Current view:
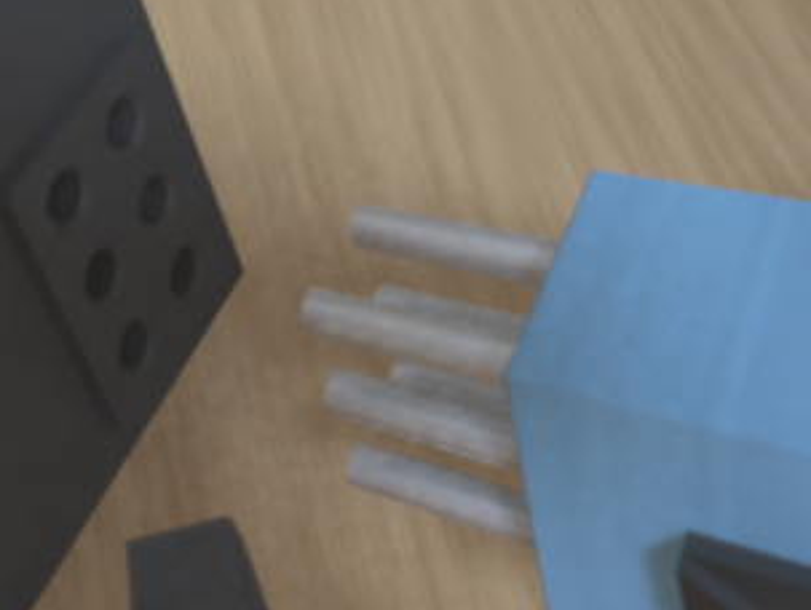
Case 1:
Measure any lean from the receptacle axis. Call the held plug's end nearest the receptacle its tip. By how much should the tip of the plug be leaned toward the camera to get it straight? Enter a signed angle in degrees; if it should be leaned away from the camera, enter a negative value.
-2°
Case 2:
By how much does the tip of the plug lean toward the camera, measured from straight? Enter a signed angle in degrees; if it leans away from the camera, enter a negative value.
2°
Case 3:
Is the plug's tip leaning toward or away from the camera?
It's leaning toward the camera.
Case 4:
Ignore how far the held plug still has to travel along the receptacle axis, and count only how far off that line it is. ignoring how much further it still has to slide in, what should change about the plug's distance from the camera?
make it closer
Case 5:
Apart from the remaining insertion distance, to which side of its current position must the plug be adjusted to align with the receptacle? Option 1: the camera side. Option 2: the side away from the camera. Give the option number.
1
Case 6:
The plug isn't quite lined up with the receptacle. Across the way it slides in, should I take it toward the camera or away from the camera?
toward
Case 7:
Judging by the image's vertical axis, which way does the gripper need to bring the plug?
Up
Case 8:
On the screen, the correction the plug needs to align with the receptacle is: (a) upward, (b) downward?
(a) upward
